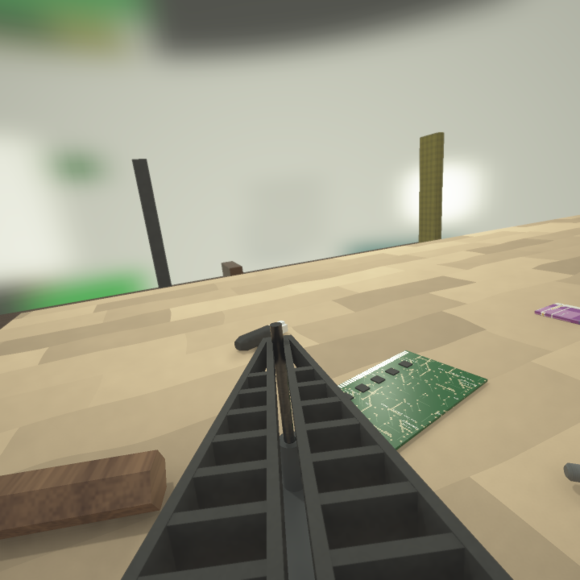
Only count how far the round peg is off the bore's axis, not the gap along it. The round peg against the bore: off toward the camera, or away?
toward the camera
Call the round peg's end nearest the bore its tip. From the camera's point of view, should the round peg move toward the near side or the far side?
Toward the far side.
